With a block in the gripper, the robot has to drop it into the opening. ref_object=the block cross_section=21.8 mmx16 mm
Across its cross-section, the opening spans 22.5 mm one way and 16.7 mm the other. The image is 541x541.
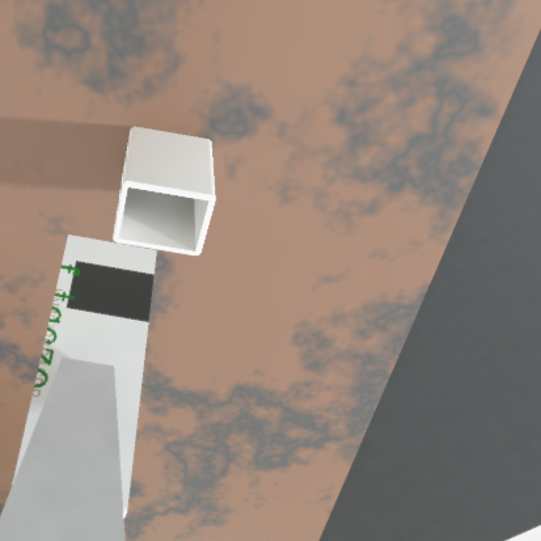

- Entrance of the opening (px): (162, 220)
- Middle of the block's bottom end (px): (109, 261)
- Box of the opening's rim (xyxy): [118, 187, 209, 251]
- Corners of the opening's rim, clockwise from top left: (127, 187), (209, 200), (195, 251), (118, 238)
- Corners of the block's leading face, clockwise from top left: (72, 235), (152, 249), (143, 286), (68, 273)
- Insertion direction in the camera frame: [0.10, -0.64, 0.76]
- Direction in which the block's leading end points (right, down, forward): [0.13, -0.79, 0.60]
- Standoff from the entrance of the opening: 24.5 mm
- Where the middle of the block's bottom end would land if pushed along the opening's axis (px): (116, 212)

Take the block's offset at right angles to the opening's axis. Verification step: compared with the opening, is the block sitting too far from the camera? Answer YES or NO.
NO

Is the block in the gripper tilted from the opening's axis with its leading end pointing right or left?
Right

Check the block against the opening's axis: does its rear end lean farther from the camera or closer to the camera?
Farther
